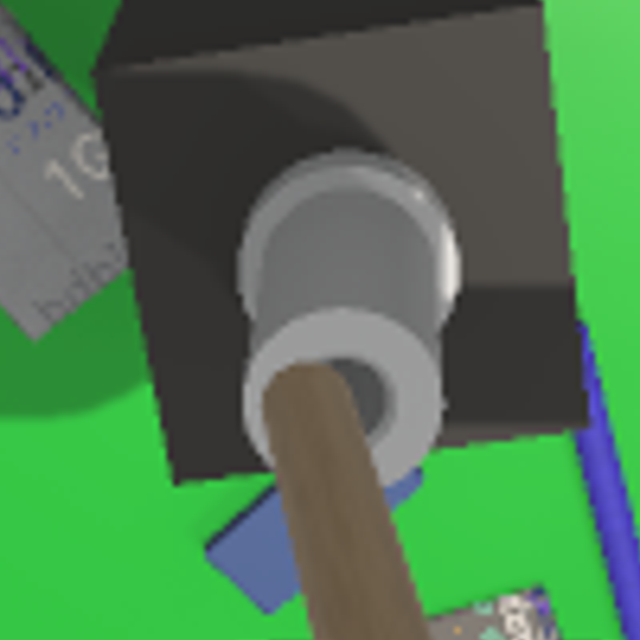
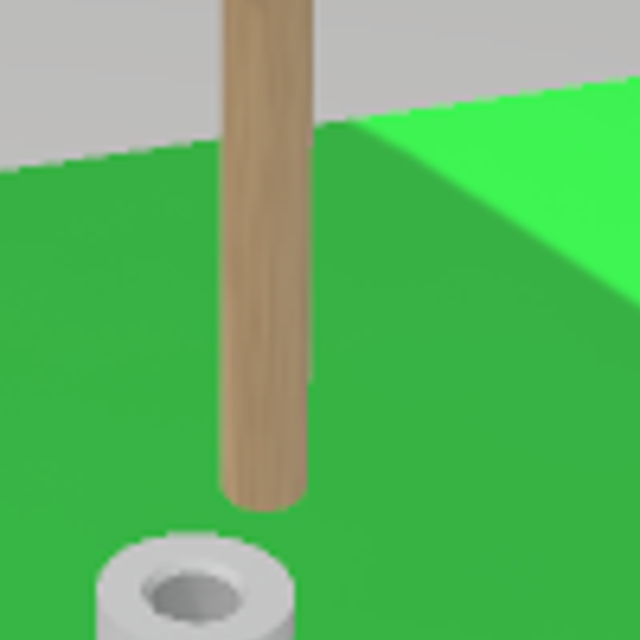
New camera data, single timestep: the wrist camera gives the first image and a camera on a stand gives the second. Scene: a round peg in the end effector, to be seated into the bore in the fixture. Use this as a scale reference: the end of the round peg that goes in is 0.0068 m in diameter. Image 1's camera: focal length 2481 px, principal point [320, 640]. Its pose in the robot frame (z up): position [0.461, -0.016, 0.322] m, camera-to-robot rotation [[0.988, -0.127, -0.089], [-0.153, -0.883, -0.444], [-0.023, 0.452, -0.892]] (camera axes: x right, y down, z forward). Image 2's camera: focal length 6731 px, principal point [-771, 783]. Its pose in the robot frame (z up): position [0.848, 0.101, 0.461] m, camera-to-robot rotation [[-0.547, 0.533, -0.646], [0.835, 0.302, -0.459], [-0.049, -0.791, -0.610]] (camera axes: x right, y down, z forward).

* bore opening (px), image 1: [343, 403]
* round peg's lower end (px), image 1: [306, 405]
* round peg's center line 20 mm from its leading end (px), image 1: [334, 504]
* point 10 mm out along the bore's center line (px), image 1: [341, 452]
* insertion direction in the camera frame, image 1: [0.02, -0.45, 0.89]
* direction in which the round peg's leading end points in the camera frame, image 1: [-0.10, -0.42, 0.90]
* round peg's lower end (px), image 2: [263, 482]
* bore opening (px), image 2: [196, 590]
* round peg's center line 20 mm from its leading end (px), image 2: [265, 290]
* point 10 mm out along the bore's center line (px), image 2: [200, 489]
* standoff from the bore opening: 11.1 mm
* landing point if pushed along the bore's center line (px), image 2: [257, 595]
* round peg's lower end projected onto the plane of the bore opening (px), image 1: [310, 353]

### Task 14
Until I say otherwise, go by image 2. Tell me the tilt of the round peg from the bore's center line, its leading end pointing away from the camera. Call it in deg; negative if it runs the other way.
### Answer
7

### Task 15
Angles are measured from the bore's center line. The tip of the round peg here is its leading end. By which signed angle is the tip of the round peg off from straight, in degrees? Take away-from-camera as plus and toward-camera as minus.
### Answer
+7°

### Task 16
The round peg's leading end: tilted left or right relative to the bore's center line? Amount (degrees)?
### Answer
2 degrees right

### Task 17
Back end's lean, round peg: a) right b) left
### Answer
b

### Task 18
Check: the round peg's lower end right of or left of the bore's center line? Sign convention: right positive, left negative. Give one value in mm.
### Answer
4.9

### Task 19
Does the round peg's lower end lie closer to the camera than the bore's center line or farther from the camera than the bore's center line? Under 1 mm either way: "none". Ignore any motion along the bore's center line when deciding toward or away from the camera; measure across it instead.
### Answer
none

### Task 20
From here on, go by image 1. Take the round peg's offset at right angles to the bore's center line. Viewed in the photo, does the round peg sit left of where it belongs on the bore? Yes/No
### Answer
Yes

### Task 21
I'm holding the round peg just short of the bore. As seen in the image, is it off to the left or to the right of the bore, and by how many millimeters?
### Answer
To the left, 2.8 mm
